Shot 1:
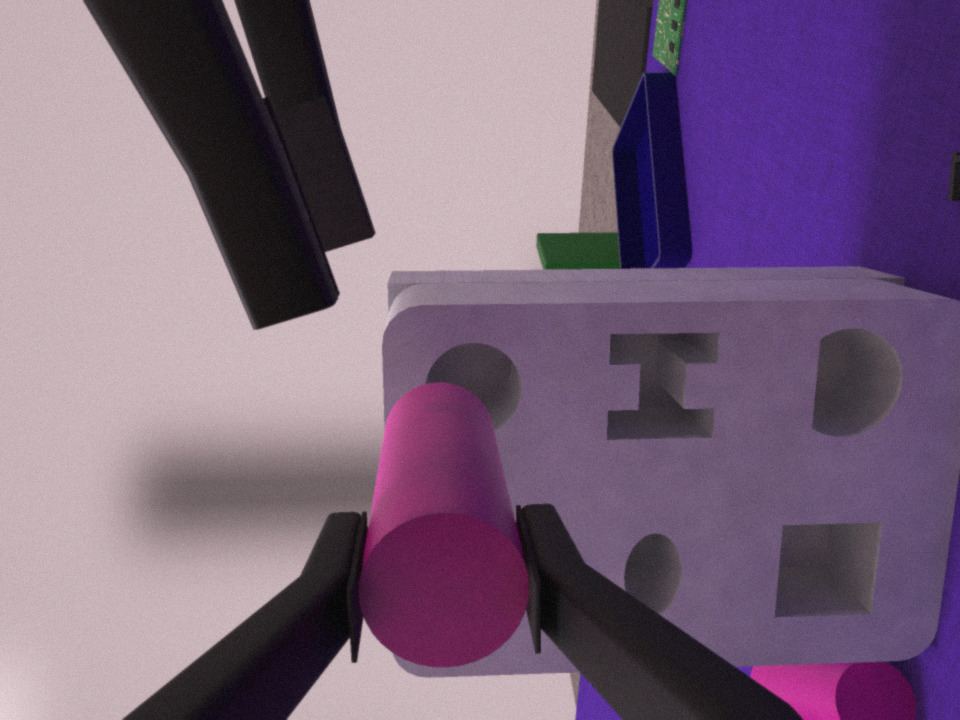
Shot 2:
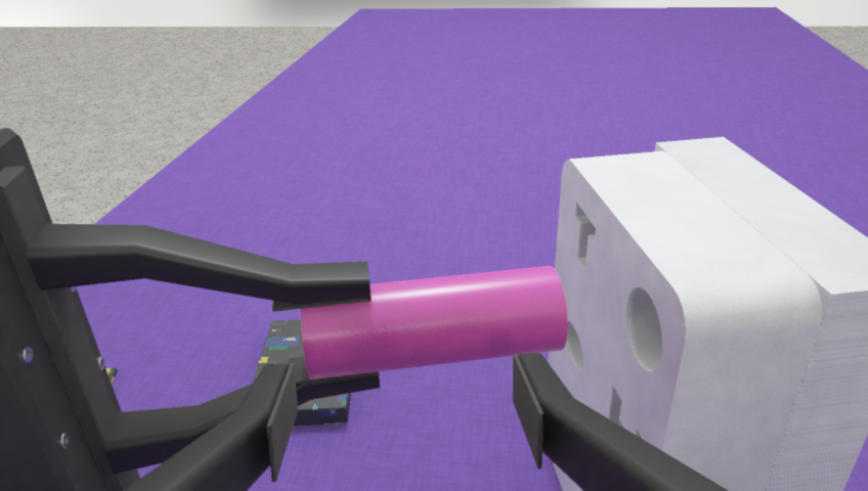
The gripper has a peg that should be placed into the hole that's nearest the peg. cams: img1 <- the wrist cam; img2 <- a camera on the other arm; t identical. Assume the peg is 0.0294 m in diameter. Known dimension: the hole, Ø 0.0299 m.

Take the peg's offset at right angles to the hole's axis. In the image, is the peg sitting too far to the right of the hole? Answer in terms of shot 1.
No
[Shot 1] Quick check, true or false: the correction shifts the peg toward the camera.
True
